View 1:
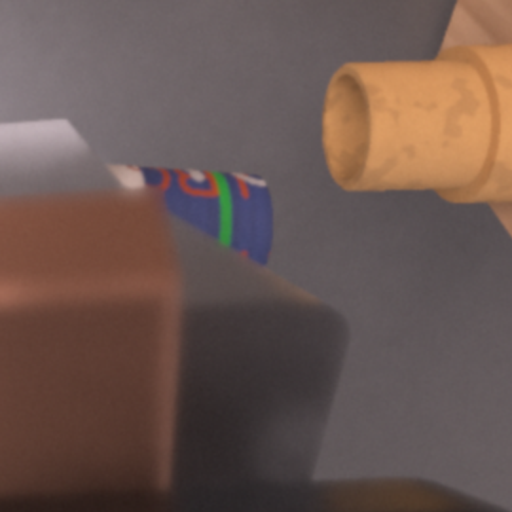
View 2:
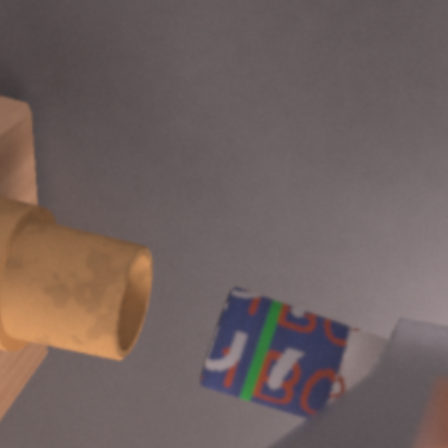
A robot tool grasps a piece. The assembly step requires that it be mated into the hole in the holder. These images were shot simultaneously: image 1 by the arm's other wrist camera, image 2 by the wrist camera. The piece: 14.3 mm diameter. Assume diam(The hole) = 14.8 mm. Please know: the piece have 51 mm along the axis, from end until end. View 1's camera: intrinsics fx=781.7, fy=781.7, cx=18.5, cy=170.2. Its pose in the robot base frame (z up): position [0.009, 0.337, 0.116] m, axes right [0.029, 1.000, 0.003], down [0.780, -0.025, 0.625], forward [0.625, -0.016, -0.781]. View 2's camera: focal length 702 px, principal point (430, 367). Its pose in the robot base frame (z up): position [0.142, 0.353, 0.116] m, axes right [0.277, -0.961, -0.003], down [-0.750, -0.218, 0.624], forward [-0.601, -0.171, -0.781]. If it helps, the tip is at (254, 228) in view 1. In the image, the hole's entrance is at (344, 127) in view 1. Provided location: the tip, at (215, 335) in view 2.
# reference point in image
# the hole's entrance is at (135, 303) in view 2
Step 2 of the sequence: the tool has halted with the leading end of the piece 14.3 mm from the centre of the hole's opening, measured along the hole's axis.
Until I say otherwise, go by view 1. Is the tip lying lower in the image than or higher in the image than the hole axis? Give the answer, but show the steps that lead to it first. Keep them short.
Tip at (254, 228), hole at (344, 127)
Gap along the axis ≈ 14.3 mm
Pushed straight in, it lands at (362, 225)
Its miss has a component of 98.6 px down in the image
Scale that way ≈ 7.34 px/mm
Offset = 98.6 / 7.34 = 13.4 mm
So: Lower
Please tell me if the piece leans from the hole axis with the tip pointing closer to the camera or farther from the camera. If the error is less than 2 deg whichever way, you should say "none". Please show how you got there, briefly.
If it were straight, the piece would be seen about 74° from end-on
It's seen about 69° from end-on
Its rear end leans 74 - 69 = 5° closer to the camera, so its tip points farther from the camera
So: Farther
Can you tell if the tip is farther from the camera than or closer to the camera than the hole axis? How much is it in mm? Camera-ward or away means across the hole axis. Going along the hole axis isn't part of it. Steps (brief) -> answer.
View 1: tip at (254, 228), hole at (344, 127)
View 2: tip at (215, 335), hole at (135, 303)
Let g be the gap along the axis, d the offset away from view 1's camera, and s the offset downward in view 1
s ≈ 13.4 mm
In view 1 it looks 11.2 mm out along the axis: 0.93 g + 0.37 d - 0.02 s = 11.2
In view 2 it looks 1.8 mm across the axis (down is positive): -0.98 d - 0.22 s = 1.8
Solving: g = 14.3 mm, d = -4.8 mm
So: 4.8 mm closer
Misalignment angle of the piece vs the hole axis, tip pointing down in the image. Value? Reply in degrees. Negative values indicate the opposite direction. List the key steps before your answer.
Tip at (254, 228)
10 mm back along its center line: (180, 223)
If it were straight, that would be at (179, 229)
The difference has a component of 6.9 px up in the image
At about 7.53 px/mm, that's 6.9 / 7.53 = 0.9 mm
Its rear end leans asin(0.9 / 10) = 5° that way, so its tip points down in the image
So: 5
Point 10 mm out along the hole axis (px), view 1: (272, 129)
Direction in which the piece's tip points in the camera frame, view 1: [1.00, 0.07, 0.07]
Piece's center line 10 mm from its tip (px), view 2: (287, 358)
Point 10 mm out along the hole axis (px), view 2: (202, 318)
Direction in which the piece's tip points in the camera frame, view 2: [-0.92, -0.31, -0.24]
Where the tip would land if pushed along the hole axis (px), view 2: (105, 310)
